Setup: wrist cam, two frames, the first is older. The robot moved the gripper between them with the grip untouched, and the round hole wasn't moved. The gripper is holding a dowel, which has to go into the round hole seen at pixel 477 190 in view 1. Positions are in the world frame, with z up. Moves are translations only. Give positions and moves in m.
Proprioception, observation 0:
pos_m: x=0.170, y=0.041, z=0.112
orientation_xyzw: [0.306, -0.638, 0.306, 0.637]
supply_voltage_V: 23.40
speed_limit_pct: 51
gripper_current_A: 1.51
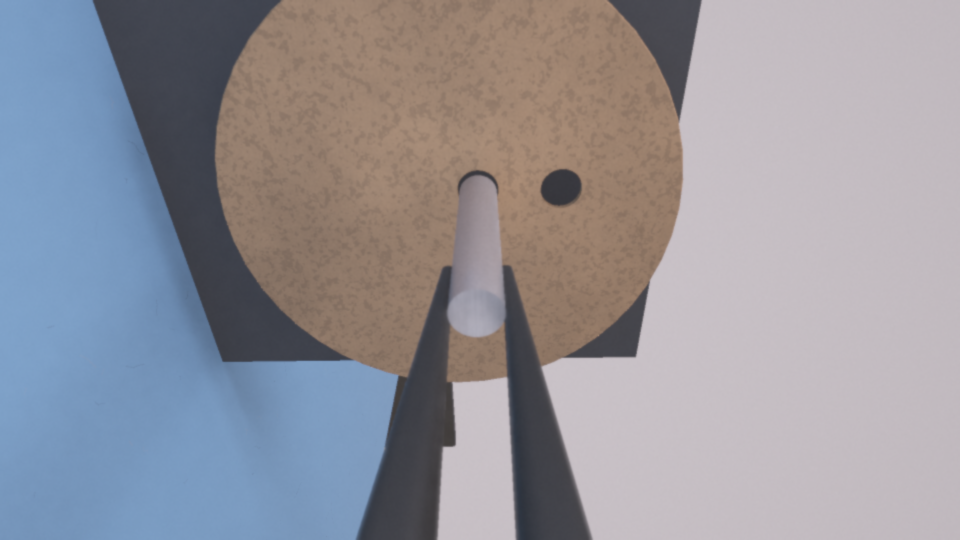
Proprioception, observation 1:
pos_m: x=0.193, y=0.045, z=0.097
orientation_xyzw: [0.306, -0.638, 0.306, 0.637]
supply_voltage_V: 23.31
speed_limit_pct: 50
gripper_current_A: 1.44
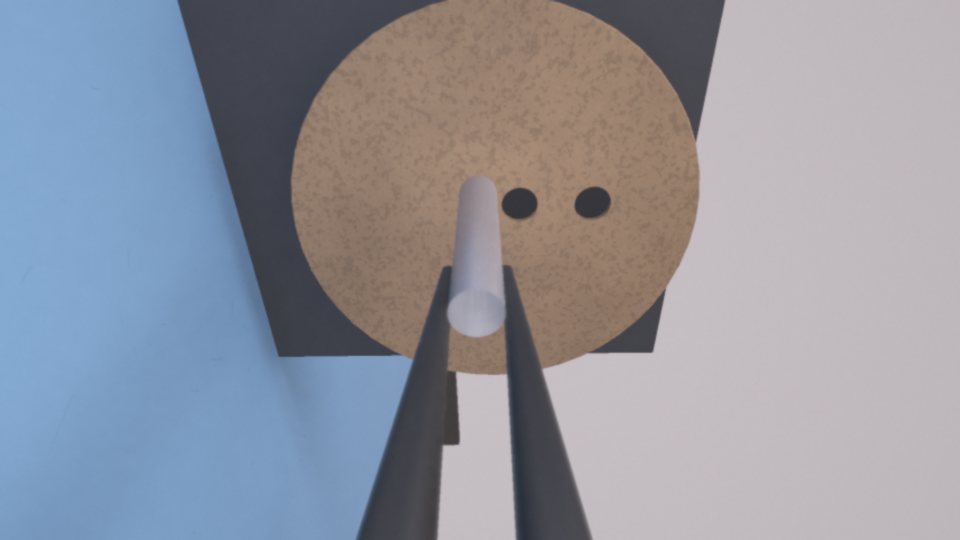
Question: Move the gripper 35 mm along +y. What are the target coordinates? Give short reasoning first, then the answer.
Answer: Now at x=0.193, y=0.045, z=0.097
Move by x=0.000, y=0.035, z=0.000
x: 0.193 + 0.000 = 0.193
y: 0.045 + 0.035 = 0.080
z: 0.097 + 0.000 = 0.097
Answer: x=0.193, y=0.080, z=0.097
